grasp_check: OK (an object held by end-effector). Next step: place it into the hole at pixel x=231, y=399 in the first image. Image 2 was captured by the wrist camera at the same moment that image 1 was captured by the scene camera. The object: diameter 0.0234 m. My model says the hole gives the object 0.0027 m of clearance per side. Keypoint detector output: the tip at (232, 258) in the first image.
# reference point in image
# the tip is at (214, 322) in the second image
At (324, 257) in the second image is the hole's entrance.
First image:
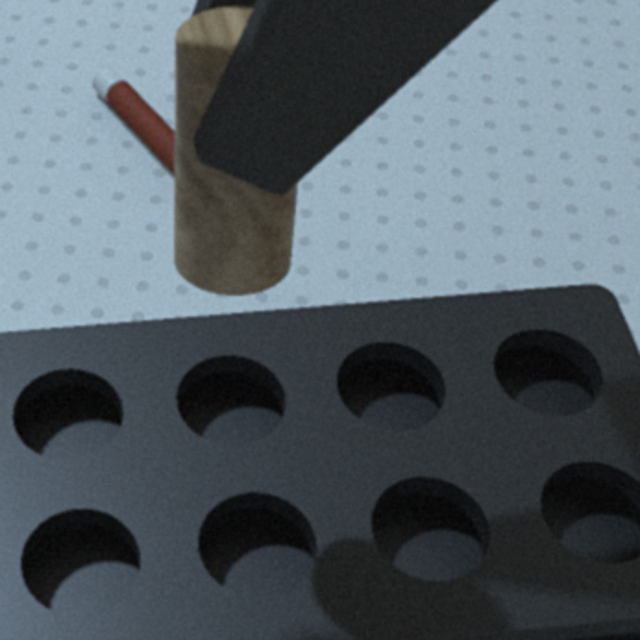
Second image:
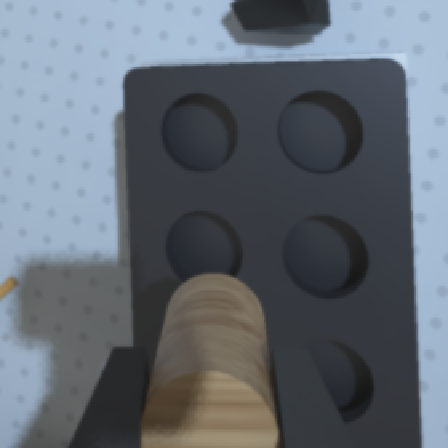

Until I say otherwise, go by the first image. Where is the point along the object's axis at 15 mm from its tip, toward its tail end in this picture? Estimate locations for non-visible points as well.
(235, 196)
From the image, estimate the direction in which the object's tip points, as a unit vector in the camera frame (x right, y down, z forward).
[0.01, 0.73, 0.68]
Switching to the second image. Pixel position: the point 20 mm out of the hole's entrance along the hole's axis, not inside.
(320, 276)
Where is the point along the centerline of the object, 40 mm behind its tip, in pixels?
(209, 415)
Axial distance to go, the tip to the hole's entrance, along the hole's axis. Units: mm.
79.4 mm
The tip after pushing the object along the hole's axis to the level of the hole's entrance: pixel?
(264, 232)
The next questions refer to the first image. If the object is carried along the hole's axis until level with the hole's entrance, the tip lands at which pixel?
(212, 467)
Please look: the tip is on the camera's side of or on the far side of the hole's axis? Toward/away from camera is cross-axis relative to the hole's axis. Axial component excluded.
Camera's side
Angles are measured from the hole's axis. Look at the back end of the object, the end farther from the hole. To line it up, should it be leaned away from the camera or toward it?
Toward it
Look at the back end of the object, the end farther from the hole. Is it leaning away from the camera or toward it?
Away
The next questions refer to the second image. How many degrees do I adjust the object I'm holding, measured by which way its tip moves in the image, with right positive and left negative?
11°
